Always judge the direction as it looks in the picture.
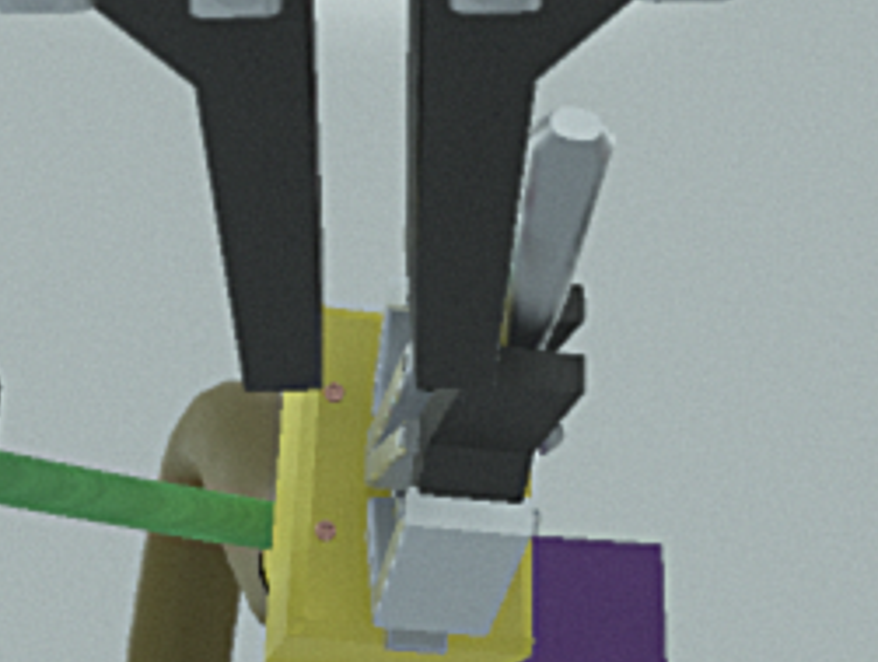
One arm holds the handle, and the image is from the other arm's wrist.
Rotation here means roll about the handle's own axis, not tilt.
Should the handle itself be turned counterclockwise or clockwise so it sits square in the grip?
counterclockwise
